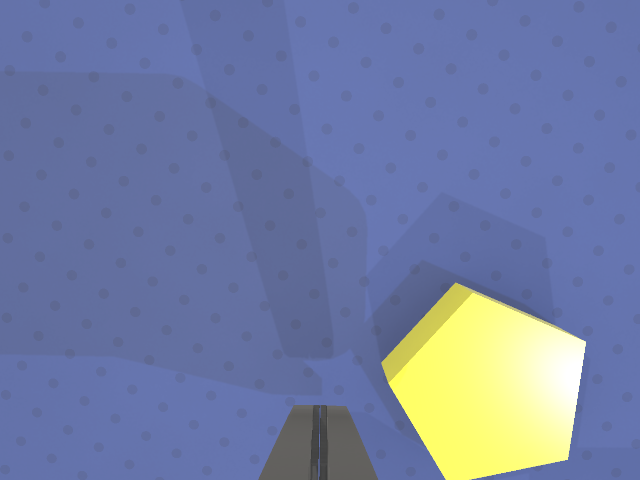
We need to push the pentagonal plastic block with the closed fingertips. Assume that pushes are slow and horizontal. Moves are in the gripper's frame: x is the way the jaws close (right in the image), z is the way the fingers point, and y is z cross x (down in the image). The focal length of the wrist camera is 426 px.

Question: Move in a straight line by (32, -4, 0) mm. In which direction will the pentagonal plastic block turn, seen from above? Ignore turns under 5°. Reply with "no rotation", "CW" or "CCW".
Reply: no rotation

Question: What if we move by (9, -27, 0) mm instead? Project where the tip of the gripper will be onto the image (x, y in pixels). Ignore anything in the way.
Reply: (354, 322)

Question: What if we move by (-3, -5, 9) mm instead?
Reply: (309, 383)
